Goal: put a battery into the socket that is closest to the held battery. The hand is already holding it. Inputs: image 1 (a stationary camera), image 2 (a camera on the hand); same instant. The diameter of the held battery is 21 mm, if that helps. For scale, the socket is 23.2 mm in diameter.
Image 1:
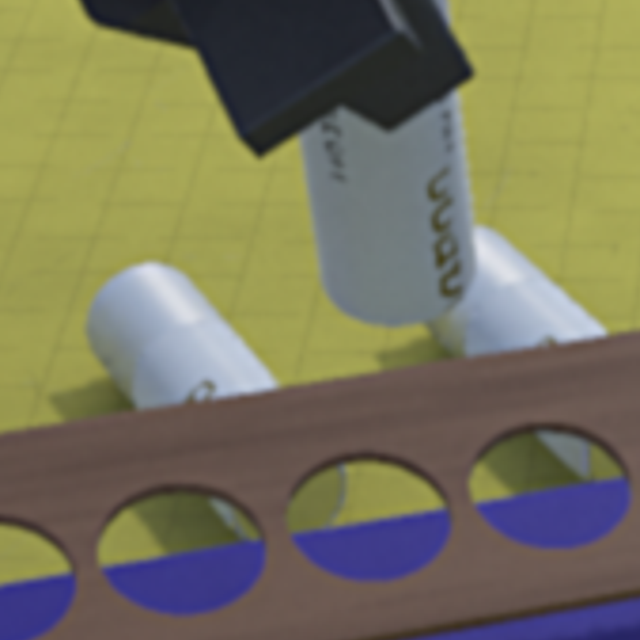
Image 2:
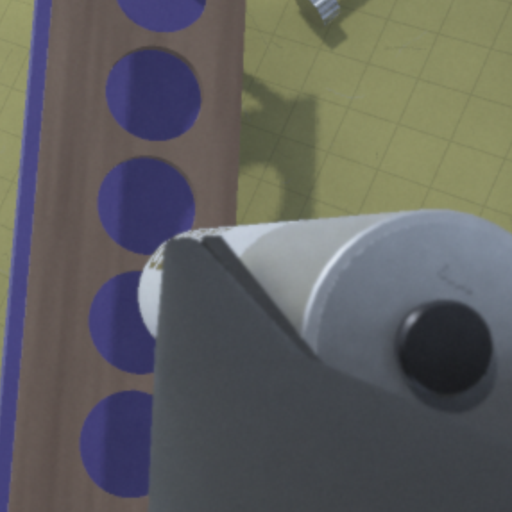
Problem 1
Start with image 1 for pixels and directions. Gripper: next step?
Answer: Tilt the battery's tail end 9° to the right, pivoting on its tip. Shift the battery 0.11 cm nearer to the camera. Then push it straight in.
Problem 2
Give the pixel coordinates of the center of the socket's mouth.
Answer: [369, 516]
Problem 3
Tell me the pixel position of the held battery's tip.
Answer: [399, 268]
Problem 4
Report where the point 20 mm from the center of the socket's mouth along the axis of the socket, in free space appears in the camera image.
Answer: [378, 424]
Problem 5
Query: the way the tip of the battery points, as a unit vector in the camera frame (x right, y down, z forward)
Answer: [-0.01, 0.67, 0.75]
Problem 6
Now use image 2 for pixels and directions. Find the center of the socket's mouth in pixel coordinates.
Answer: [140, 321]
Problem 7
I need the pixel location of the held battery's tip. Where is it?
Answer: [203, 294]
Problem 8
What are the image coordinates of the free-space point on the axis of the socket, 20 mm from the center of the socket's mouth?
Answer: [162, 315]
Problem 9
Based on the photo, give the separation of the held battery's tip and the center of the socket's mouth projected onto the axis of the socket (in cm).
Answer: 5.14 cm
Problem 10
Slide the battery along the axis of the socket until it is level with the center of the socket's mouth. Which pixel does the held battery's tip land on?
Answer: [136, 317]
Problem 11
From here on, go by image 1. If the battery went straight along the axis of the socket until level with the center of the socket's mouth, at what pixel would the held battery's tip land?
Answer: [374, 510]
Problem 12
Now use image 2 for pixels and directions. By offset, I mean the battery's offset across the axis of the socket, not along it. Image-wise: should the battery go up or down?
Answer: Down
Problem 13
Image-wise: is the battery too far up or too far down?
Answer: Too far up
